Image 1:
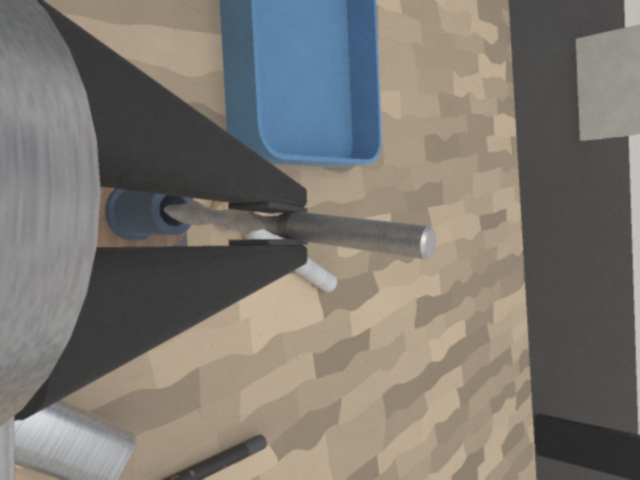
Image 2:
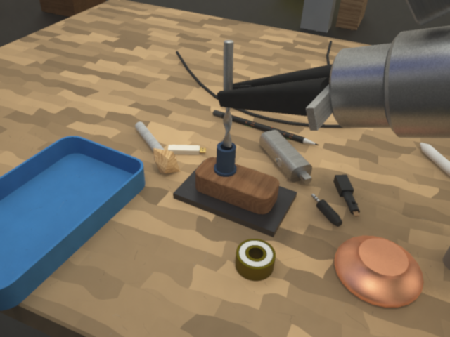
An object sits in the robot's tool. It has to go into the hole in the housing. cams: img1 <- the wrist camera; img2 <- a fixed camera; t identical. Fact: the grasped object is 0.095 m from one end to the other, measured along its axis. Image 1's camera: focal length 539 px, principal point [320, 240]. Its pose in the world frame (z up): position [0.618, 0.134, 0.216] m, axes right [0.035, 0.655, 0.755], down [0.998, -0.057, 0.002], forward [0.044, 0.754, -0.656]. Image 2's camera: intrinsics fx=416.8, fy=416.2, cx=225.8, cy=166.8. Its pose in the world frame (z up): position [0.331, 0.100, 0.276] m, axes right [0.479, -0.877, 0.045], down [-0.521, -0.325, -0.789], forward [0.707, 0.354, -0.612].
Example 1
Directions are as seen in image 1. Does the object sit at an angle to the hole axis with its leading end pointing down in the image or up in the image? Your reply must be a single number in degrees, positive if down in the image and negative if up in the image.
-7
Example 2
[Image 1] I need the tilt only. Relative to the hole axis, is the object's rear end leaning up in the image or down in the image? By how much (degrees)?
7° down
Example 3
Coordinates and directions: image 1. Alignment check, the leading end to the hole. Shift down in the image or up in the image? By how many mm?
0.2 mm up
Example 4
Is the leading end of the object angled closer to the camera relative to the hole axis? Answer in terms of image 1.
Yes
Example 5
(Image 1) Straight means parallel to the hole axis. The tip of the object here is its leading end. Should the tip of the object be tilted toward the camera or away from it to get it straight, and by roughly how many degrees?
Away from the camera, 6°
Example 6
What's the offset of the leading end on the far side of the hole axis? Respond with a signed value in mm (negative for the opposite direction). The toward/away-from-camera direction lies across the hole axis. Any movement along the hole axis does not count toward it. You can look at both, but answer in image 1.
-0.6
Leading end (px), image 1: [173, 210]
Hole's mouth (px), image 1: [174, 209]
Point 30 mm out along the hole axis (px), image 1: [229, 206]
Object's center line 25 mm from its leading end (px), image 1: [225, 216]
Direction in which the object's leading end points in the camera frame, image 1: [-0.82, -0.12, 0.56]
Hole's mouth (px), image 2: [226, 146]
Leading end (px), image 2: [227, 145]
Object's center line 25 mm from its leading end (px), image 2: [227, 120]
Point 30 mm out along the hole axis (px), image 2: [228, 118]
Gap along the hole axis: 0.6 mm
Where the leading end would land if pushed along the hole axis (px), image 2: [227, 146]
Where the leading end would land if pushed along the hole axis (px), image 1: [172, 210]
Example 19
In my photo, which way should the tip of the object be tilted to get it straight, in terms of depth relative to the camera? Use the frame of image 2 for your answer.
Away from the camera
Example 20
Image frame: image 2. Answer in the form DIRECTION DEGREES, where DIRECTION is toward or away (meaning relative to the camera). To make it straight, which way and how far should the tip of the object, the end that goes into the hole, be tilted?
away 9
